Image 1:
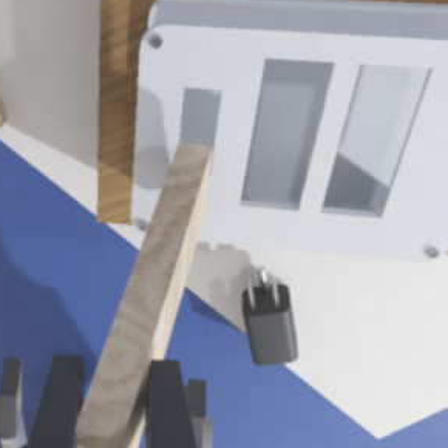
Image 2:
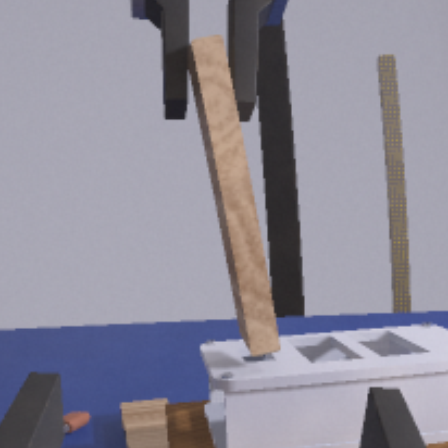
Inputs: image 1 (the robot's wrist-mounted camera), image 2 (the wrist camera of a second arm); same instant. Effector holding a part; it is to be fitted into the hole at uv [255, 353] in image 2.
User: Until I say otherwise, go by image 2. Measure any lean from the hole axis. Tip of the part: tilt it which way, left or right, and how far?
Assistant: 6° to the left

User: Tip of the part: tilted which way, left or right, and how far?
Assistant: 6° to the right

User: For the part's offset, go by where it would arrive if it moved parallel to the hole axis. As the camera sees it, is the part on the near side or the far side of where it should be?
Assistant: the near side

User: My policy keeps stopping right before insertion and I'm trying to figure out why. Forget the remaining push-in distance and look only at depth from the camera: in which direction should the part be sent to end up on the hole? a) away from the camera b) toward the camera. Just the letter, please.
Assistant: a

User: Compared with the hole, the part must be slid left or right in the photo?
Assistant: Left

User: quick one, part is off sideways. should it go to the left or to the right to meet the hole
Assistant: to the left

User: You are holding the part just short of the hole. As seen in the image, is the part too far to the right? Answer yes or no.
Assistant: Yes

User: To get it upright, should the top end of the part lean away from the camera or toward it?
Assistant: away

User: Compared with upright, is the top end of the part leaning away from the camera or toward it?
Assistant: toward
